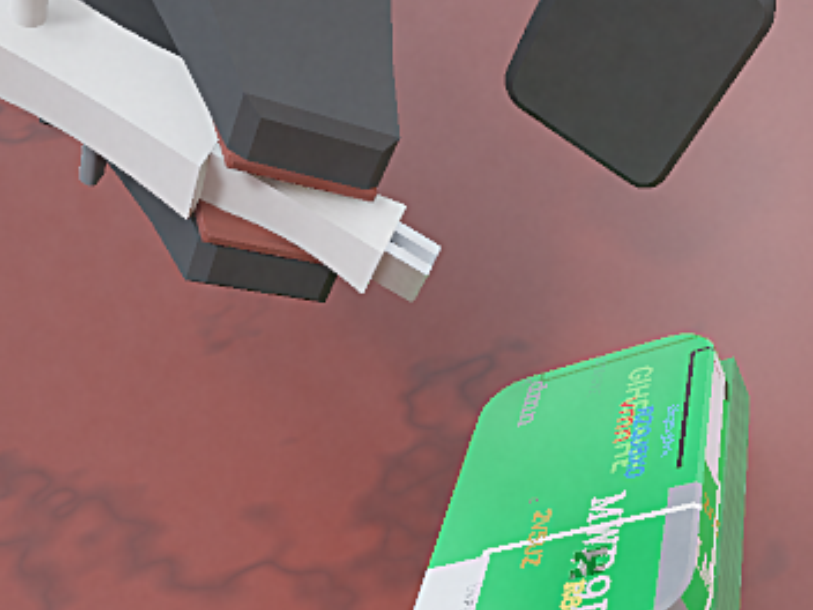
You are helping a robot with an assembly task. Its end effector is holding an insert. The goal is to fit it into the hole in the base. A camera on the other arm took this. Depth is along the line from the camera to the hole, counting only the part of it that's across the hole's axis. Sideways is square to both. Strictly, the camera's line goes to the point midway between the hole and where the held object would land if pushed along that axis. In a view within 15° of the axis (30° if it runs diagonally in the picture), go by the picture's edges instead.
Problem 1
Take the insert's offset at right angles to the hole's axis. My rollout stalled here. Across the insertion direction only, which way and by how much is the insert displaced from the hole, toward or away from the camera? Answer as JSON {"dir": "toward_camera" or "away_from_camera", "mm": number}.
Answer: {"dir": "away_from_camera", "mm": 2.8}
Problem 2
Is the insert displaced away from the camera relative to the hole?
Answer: Yes
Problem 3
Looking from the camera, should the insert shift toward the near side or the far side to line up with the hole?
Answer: Near side
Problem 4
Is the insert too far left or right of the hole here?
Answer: right
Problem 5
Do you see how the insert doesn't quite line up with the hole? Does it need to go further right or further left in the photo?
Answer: It needs to go further left.
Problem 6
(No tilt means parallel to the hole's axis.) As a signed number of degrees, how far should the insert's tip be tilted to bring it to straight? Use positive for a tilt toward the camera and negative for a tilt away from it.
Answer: -18°
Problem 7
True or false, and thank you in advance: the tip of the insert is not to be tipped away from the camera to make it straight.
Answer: False
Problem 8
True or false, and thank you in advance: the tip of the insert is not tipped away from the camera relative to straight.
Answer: True
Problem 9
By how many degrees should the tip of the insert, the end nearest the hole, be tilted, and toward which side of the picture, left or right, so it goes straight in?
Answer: 30° to the left
